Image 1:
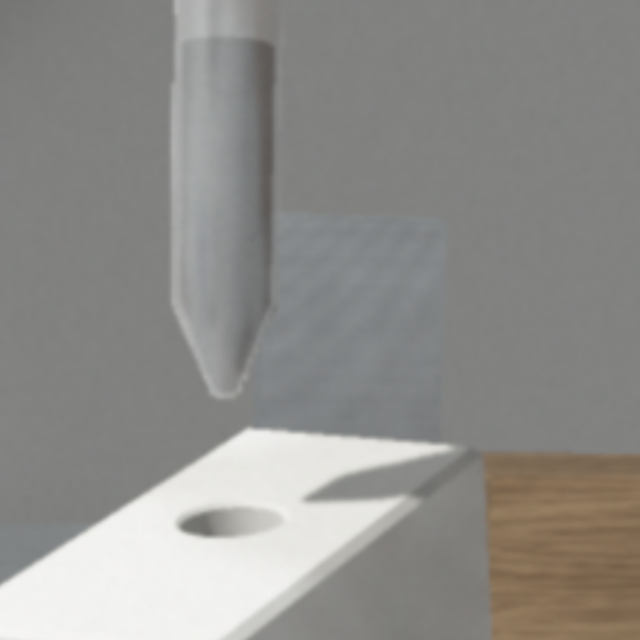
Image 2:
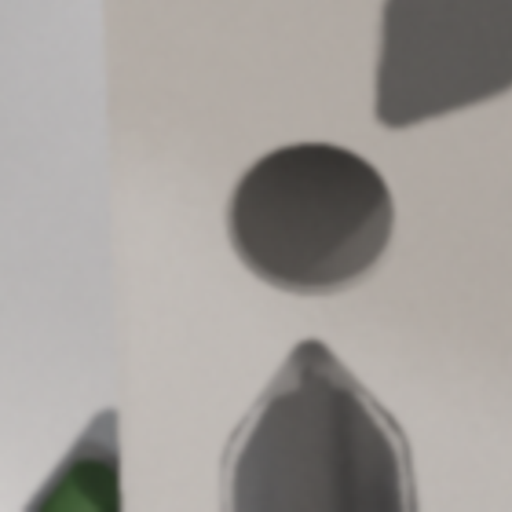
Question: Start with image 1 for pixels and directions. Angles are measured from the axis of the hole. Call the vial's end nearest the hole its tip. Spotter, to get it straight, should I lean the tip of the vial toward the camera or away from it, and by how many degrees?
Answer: Toward the camera, 2.3°

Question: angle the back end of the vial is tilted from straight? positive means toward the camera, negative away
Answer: +2.3°

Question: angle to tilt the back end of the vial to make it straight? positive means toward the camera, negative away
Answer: -2.3°

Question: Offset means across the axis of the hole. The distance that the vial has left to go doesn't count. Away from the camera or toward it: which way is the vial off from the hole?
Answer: toward

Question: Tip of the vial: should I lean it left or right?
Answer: Right.

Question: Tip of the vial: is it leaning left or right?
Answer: Left.
